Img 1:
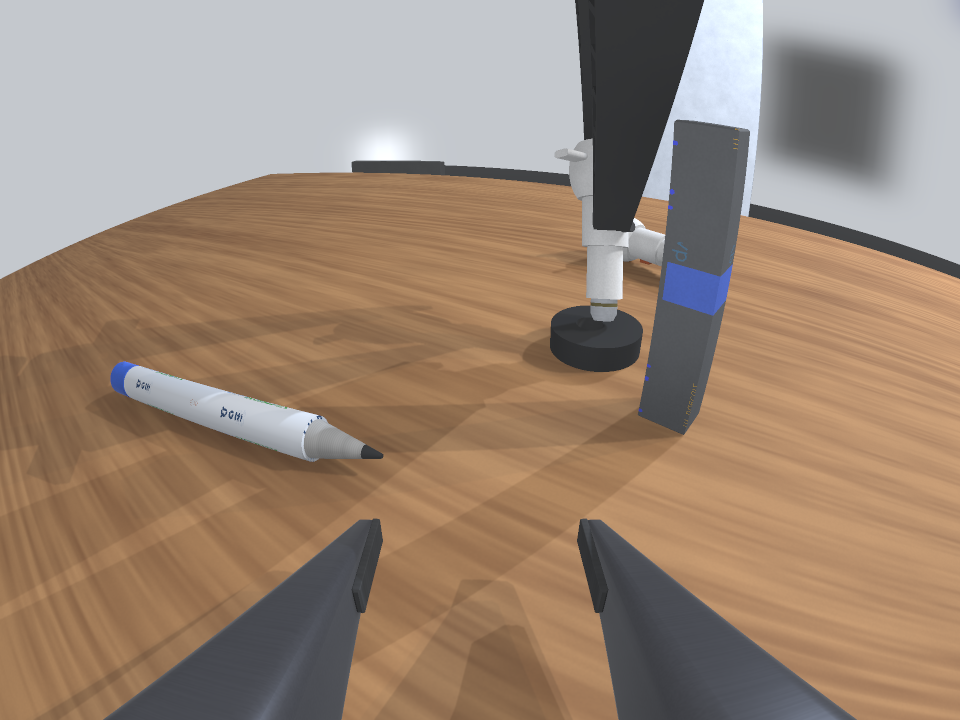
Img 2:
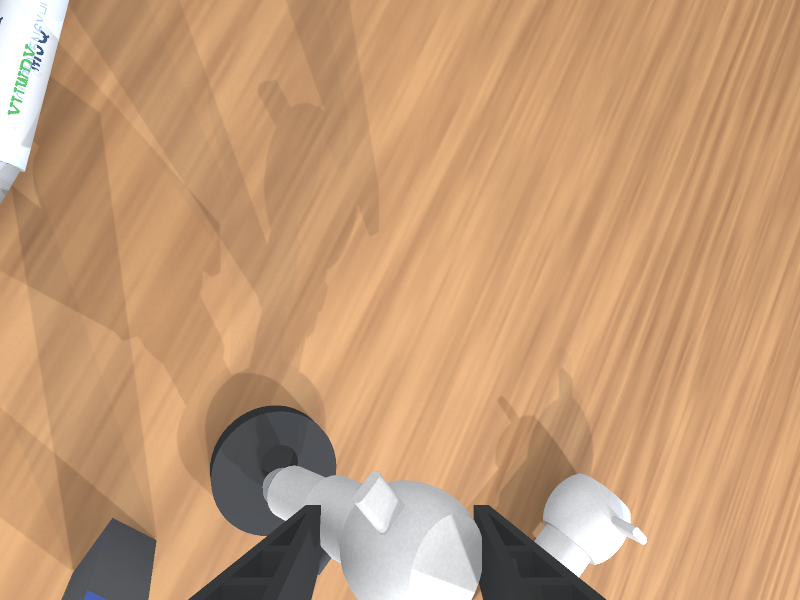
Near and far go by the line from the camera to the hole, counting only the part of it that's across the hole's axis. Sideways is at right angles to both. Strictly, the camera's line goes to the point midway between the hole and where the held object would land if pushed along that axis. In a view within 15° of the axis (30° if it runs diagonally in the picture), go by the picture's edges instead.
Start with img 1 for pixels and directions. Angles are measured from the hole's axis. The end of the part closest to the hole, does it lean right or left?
It leans right.

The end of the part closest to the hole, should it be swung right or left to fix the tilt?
It should be swung left.

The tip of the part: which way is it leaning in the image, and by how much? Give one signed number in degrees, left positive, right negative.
-3°

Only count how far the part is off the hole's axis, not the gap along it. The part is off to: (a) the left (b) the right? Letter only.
b

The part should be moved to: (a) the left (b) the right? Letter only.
a

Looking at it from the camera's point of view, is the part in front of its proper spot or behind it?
front

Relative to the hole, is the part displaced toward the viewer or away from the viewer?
Toward the viewer

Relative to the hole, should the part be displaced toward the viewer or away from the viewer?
Away from the viewer

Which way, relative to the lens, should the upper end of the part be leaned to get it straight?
Toward the lens

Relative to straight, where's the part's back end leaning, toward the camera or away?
It's leaning away from the camera.

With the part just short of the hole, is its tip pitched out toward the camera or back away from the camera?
Out toward the camera
